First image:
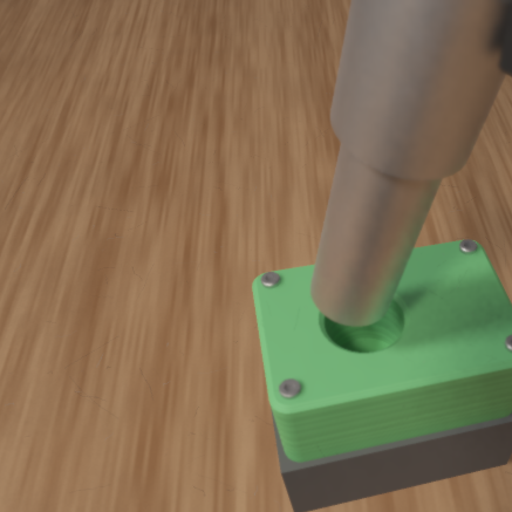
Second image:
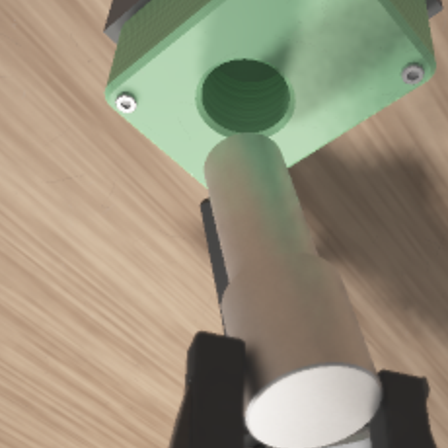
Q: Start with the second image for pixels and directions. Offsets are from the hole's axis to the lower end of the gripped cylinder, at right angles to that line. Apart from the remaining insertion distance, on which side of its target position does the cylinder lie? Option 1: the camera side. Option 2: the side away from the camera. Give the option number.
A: 2

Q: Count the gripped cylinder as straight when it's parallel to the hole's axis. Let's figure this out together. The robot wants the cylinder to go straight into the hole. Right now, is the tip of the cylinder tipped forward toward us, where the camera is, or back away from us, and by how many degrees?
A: Back away from us, 5 degrees.

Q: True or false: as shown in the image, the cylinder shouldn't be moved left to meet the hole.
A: False

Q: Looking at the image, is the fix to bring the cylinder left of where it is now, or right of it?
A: The fix is to bring it left.

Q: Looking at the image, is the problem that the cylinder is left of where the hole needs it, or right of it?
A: It's right of it.

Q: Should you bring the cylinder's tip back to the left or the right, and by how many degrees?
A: The right, 13°

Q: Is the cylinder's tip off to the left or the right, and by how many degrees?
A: The left, 13°

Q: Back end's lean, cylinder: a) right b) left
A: a
